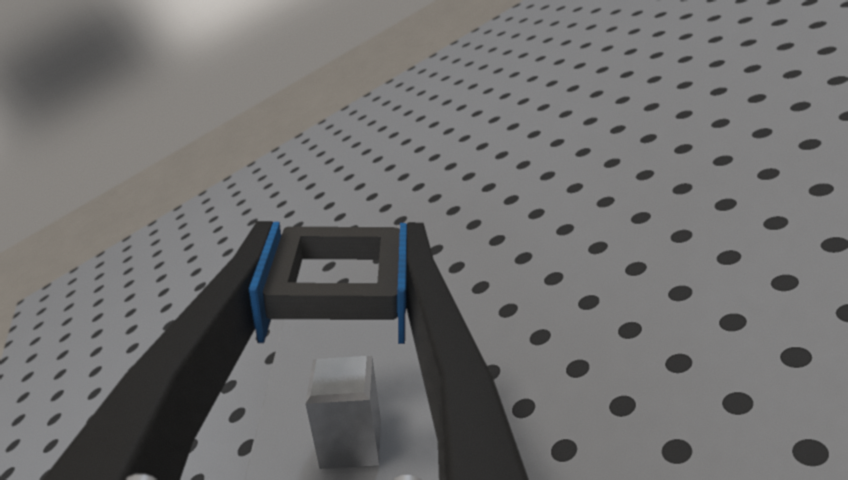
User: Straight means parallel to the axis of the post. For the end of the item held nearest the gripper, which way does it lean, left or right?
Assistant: right
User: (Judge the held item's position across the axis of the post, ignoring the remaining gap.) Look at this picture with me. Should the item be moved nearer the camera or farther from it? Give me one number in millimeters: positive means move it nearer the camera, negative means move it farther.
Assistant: +1.0 mm
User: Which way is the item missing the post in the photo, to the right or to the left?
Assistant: It's missing it to the right.
